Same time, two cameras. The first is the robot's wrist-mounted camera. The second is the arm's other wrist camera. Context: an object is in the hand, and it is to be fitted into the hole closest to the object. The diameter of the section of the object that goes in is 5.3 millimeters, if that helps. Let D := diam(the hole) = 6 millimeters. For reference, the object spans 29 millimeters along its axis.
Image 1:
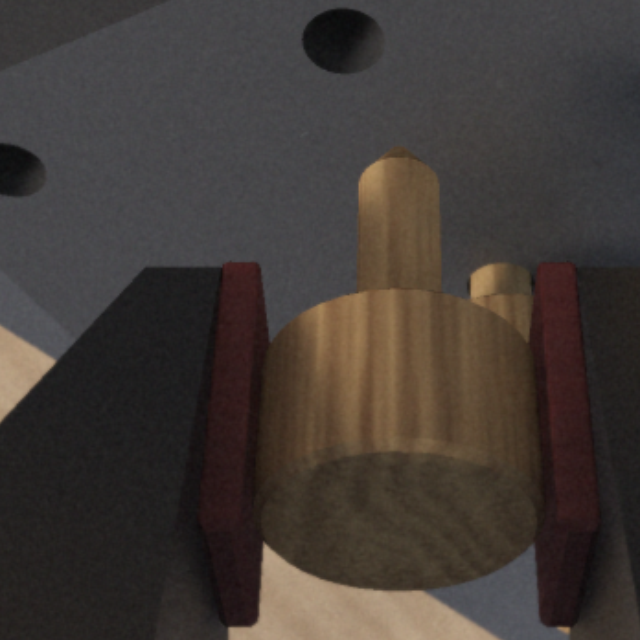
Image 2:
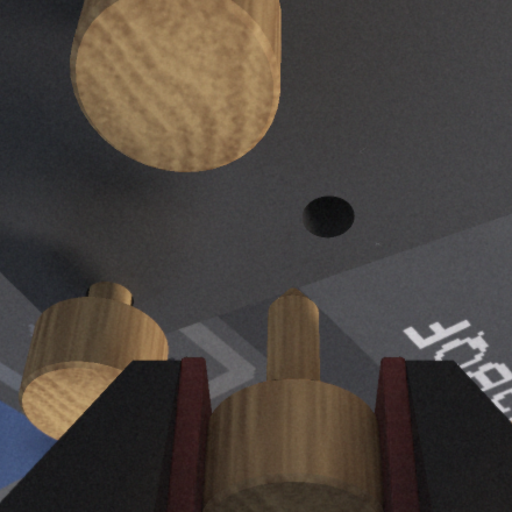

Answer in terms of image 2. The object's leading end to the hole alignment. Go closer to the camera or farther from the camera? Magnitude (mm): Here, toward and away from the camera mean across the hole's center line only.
Closer, 0.2 mm
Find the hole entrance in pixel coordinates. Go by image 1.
(343, 41)
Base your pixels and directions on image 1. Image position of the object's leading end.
(399, 152)
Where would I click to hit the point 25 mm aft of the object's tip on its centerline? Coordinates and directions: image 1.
(399, 467)
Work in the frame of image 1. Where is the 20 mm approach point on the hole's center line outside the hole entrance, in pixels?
(336, 249)
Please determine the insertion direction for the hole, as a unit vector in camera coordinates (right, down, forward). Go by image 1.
[0.00, -0.81, 0.59]
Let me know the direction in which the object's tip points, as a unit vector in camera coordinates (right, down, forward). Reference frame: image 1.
[0.00, -0.81, 0.59]
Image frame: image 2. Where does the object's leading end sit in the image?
(293, 291)
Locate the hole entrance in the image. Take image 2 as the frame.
(328, 217)
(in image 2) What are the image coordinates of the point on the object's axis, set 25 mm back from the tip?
(293, 491)
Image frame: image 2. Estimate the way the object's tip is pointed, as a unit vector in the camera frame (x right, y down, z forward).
[0.00, -0.81, 0.59]
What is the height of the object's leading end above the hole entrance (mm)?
11.6 mm
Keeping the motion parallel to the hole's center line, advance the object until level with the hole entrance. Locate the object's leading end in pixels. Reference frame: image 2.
(293, 219)
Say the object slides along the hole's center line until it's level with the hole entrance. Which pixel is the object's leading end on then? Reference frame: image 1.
(398, 38)
